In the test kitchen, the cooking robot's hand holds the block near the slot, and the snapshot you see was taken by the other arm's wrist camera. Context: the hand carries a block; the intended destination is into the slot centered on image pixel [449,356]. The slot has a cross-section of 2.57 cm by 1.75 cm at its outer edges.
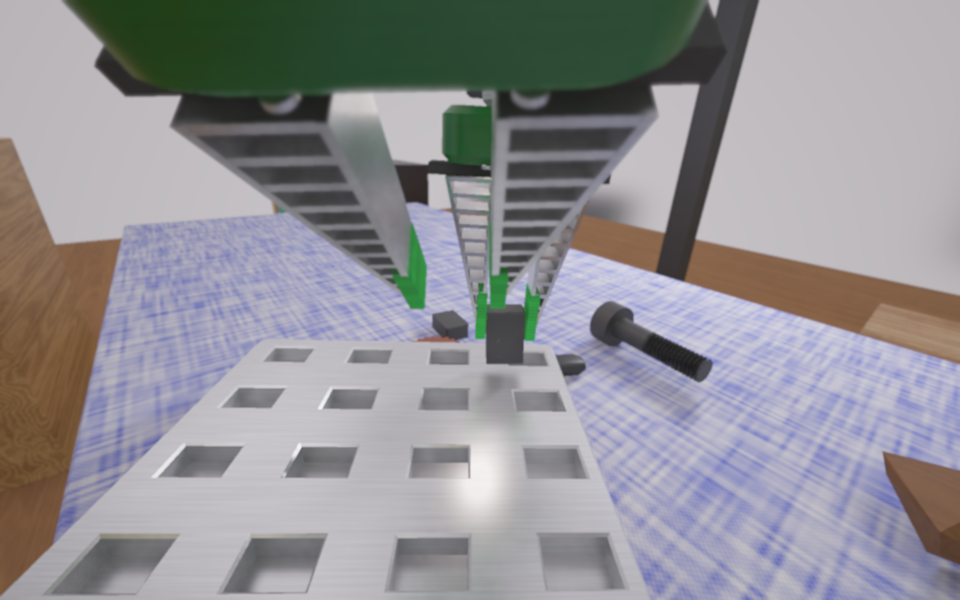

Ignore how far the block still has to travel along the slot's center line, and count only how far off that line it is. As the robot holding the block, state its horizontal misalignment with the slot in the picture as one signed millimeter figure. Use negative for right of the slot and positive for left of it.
-35.0 mm
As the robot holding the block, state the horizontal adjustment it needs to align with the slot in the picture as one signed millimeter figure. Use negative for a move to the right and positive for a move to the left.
+35.0 mm
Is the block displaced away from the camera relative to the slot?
No
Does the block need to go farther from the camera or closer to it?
Farther from the camera, by 12.7 mm.
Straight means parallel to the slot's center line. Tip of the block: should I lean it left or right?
Left.
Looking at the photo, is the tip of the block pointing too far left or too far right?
It's pointing too far right.
